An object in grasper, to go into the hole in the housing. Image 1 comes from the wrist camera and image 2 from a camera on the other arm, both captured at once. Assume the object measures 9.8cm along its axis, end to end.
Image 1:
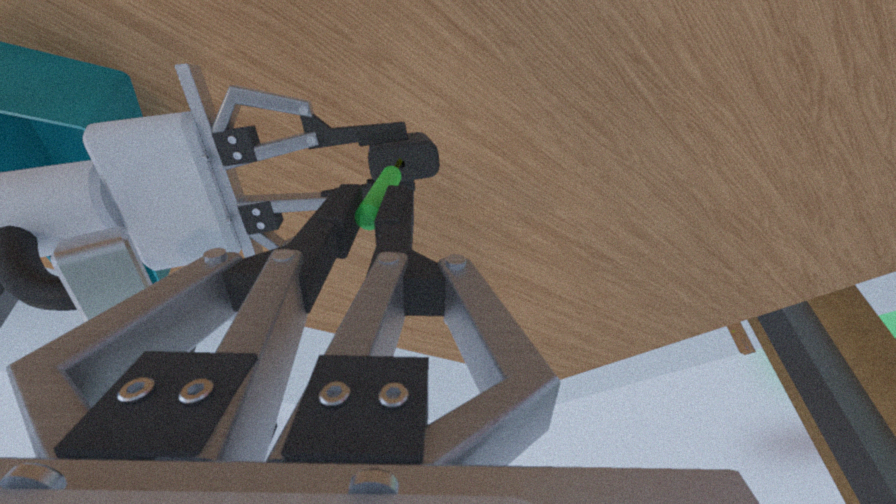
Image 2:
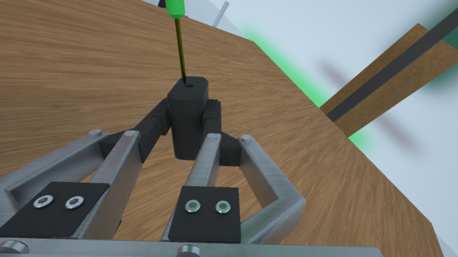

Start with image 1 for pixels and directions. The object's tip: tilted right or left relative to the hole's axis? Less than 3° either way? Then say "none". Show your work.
Tip at [400, 159]
50 mm back along its center line: [388, 181]
If it were straight, that would be at [406, 179]
The difference has a component of 18.6 px left
At about 2.36 px/mm, that's 18.6 / 2.36 = 7.9 mm
Its rear end leans asin(7.9 / 50) = 9° that way, so its tip points right
=> right

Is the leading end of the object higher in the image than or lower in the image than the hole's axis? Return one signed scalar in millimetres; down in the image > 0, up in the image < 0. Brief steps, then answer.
Tip at [400, 159], hole at [400, 164]
Gap along the axis ≈ 0.2 mm
Pushed straight in, it lands at [400, 159]
Its miss has a component of 5.4 px up in the image
Scale that way ≈ 1.85 px/mm
Offset = 5.4 / 1.85 = 2.9 mm
=> -2.9

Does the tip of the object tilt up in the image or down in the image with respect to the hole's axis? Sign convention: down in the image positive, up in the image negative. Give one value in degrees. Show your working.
Tip at [400, 159]
50 mm back along its center line: [388, 181]
If it were straight, that would be at [406, 179]
The difference has a component of 1.7 px down in the image
At about 2.33 px/mm, that's 1.7 / 2.33 = 0.7 mm
Its rear end leans asin(0.7 / 50) = 1° that way, so its tip points up in the image
=> -1

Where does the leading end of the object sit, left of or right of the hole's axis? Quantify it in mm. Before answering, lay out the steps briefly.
Tip at [400, 159], hole at [400, 164]
Gap along the axis ≈ 0.2 mm
Pushed straight in, it lands at [400, 159]
Its miss has a component of 0.6 px right
Scale that way ≈ 1.84 px/mm
Offset = 0.6 / 1.84 = 0.3 mm
=> right, 0.3 mm
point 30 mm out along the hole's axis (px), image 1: [403, 176]
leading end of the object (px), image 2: [184, 85]
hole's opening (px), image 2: [189, 85]
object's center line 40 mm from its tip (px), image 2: [175, 9]
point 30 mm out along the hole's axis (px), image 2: [185, 31]
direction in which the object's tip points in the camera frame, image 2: [-0.04, 0.76, 0.65]
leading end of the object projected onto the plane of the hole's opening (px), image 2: [184, 85]
